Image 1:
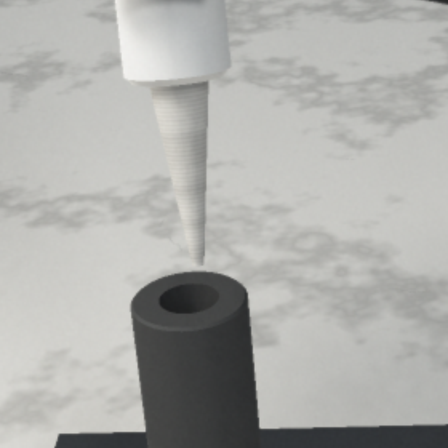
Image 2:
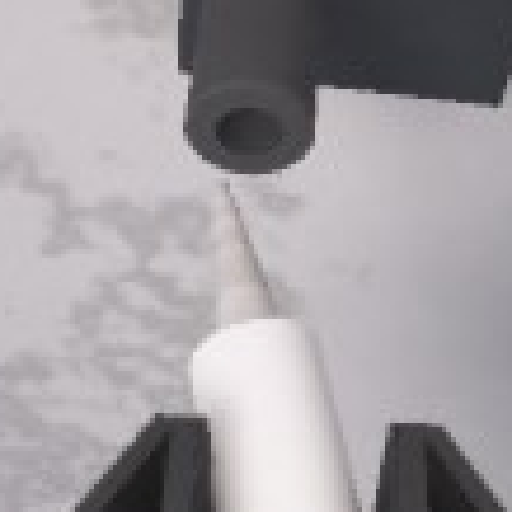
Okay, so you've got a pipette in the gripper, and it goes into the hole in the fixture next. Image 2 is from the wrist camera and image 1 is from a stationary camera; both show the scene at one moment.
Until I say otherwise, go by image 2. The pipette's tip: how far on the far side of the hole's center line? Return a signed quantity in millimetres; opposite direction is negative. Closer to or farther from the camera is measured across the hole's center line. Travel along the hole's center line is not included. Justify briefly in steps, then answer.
Image 2: tip at (220, 181), hole at (249, 132)
Image 1: tip at (198, 264), hole at (189, 298)
Let g be the gap along the axis, d the offset away from image 2's camera, and s the offset to the right in image 2
s ≈ -3.0 mm
In image 2 it looks 6.5 mm out along the axis: 0.7 g + 0.71 d + 0.01 s = 6.5
In image 1 it looks 1.8 mm across the axis (right is positive): 0.99 d + 0.16 s = 1.8
Solving: g = 7.0 mm, d = 2.3 mm
So: +2.3

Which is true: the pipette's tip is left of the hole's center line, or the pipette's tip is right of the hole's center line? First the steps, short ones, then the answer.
Tip at (220, 181), hole at (249, 132)
Gap along the axis ≈ 7.0 mm
Pushed straight in, it lands at (224, 142)
Its miss has a component of 23.6 px left
Scale that way ≈ 7.76 px/mm
Offset = 23.6 / 7.76 = 3.0 mm
So: Left

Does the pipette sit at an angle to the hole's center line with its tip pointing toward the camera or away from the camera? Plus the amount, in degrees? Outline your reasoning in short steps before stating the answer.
If it were straight, the pipette would be seen about 48° from end-on
It's seen about 47° from end-on
Its rear end leans 48 - 47 = 1° toward the camera, so its tip points away from the camera
So: Away, 1°
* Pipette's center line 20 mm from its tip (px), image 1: (183, 123)
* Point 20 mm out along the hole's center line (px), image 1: (175, 171)
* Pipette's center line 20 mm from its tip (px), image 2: (245, 307)
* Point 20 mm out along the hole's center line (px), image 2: (238, 253)
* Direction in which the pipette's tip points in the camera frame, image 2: [-0.19, -0.81, 0.55]
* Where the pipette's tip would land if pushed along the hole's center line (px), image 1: (202, 308)
